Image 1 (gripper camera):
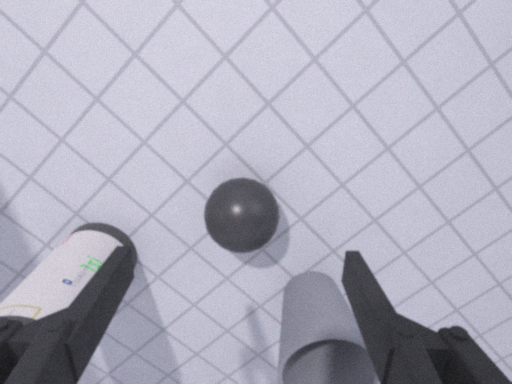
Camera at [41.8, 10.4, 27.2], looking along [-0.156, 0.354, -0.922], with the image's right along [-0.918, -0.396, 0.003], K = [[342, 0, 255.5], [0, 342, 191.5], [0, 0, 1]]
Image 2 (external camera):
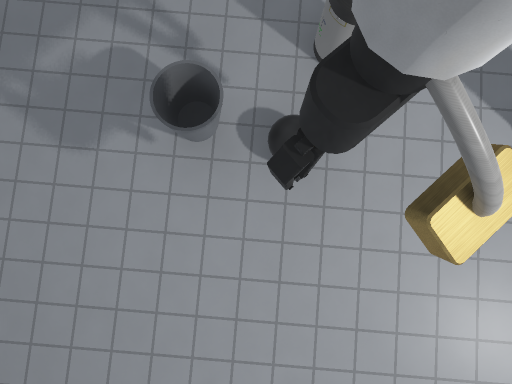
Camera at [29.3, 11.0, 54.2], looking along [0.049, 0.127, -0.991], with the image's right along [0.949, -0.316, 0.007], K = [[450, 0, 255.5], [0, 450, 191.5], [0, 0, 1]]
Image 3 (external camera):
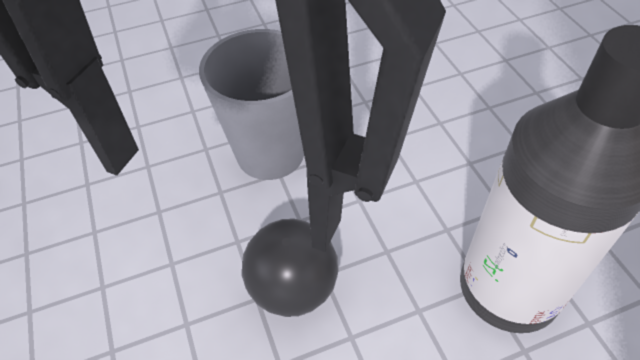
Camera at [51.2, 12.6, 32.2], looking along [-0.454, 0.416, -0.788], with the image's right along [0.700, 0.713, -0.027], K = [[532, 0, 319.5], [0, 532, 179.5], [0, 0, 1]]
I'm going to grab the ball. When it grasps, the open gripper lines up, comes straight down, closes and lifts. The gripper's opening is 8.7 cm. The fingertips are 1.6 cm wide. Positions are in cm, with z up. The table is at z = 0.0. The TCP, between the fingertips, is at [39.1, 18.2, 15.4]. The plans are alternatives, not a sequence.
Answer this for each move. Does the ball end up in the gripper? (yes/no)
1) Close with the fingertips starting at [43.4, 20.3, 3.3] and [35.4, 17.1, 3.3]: no
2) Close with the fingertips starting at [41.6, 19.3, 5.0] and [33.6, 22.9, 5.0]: no
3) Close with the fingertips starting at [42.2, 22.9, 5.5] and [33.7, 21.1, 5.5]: no
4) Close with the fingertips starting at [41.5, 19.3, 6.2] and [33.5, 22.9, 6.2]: no
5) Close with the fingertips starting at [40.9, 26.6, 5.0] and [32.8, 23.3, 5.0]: no
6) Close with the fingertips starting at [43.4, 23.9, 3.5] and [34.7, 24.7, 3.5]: no
